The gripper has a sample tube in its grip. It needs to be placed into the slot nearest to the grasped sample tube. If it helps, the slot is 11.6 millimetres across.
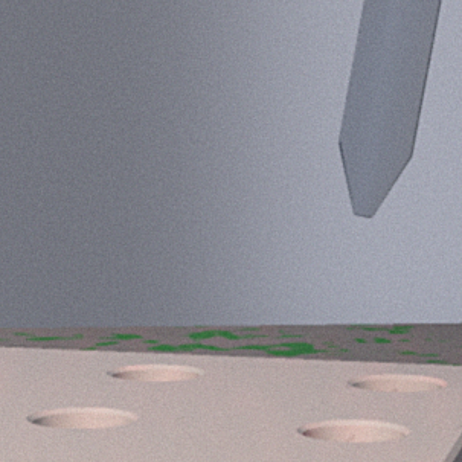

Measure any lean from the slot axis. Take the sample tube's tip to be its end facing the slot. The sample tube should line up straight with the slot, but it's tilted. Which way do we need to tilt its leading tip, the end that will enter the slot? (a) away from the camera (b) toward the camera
a
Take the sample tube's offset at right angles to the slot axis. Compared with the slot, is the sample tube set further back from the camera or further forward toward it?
Further back
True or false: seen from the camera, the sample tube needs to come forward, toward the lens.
True
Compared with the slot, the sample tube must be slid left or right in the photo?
Left
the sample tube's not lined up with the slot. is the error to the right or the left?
to the right
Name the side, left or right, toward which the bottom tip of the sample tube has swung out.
left
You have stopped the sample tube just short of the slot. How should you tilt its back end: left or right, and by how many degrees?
Left, 10°
